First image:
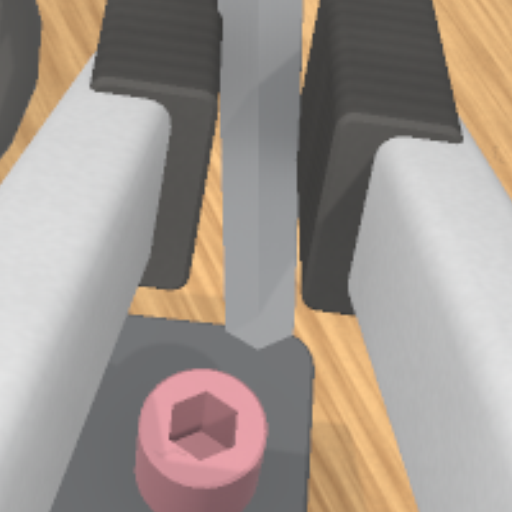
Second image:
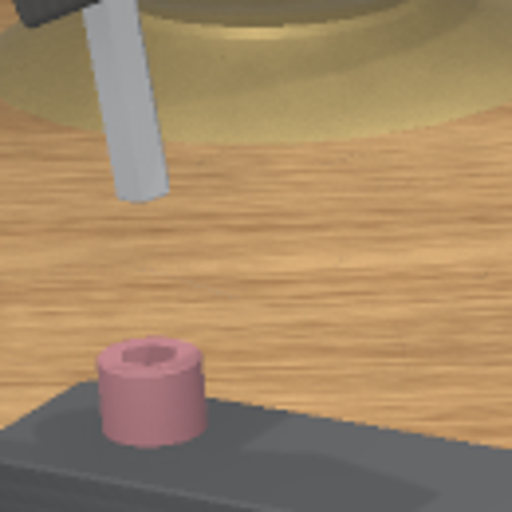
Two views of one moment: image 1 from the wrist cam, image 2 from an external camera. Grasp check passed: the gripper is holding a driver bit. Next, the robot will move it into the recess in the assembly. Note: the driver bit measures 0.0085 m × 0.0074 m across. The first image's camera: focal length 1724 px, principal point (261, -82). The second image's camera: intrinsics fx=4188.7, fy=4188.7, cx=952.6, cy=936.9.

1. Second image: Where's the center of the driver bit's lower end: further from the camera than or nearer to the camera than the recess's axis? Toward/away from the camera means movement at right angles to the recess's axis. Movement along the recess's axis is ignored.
Further
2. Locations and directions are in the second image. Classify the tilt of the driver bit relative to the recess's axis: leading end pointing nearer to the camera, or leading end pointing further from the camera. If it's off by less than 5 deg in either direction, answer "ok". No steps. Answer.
ok
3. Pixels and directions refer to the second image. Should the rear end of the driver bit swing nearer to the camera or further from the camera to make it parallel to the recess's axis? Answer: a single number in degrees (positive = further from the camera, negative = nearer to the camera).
3
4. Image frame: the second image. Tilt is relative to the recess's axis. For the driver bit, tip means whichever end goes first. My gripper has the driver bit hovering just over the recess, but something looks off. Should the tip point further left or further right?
Further left.
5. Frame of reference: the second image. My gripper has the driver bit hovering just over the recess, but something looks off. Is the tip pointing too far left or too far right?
Too far right.
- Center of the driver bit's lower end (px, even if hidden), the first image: (260, 318)
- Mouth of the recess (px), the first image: (203, 425)
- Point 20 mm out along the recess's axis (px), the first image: (216, 339)
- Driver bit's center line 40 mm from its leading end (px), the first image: (261, 77)
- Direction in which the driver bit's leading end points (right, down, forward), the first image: [0.00, 0.72, 0.69]
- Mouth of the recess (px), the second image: (149, 355)
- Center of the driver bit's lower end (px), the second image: (144, 193)
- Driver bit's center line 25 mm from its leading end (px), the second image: (114, 28)
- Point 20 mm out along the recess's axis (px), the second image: (137, 224)
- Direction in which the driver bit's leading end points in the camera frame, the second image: [0.06, 0.83, 0.55]
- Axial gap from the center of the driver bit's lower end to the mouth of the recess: 23 mm
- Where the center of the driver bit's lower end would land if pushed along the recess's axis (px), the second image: (157, 343)
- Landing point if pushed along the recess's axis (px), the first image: (242, 418)
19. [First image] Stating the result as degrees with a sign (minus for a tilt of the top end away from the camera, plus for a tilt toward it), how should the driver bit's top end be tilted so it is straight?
+2°
